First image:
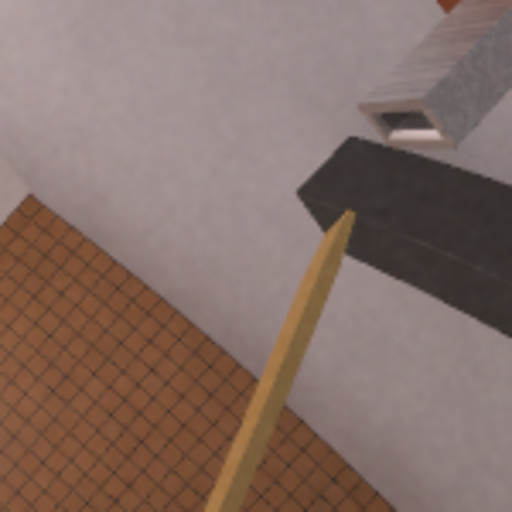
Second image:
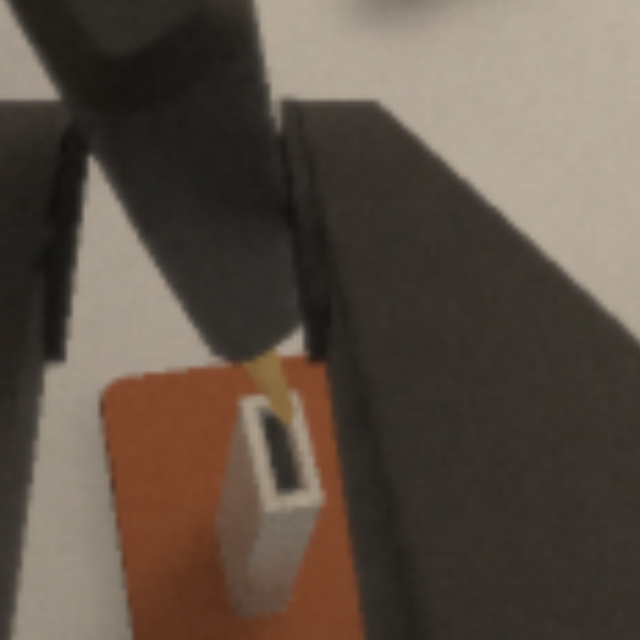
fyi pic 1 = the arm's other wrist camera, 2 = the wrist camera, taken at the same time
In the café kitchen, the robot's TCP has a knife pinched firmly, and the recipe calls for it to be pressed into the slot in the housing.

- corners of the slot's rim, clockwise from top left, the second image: [261, 412], [283, 409], [301, 487], [278, 490]
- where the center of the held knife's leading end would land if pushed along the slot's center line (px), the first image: [414, 144]
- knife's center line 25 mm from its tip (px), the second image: [254, 353]
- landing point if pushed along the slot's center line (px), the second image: [254, 445]
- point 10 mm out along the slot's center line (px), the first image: [360, 170]
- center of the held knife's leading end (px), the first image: [340, 223]

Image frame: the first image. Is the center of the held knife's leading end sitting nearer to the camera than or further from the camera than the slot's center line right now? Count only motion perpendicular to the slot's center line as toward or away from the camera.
further

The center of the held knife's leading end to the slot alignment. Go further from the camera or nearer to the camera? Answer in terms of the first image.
nearer
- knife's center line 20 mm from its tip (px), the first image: [288, 350]

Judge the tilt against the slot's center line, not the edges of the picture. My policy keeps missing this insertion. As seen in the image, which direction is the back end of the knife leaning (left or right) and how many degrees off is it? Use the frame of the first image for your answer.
Right, 18 degrees
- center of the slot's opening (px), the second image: [281, 449]
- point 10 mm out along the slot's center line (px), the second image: [289, 417]
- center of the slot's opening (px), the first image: [404, 124]

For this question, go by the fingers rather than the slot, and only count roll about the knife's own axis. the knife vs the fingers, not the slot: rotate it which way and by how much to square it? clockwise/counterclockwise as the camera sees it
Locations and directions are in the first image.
clockwise, 32°

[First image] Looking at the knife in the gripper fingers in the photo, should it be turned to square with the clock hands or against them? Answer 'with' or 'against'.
with
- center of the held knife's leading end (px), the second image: [268, 388]

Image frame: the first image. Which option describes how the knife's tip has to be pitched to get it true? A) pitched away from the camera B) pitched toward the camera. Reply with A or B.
B

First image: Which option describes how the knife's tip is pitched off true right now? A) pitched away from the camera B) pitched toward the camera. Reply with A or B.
A

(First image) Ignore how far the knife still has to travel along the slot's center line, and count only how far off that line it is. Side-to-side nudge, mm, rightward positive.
-2.8 mm

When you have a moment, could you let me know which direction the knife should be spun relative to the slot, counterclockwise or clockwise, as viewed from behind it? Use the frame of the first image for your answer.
Clockwise
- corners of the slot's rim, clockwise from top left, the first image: [375, 117], [421, 114], [435, 133], [388, 134]

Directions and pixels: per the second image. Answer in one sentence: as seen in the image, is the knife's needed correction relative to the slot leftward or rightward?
Its needed correction is rightward.
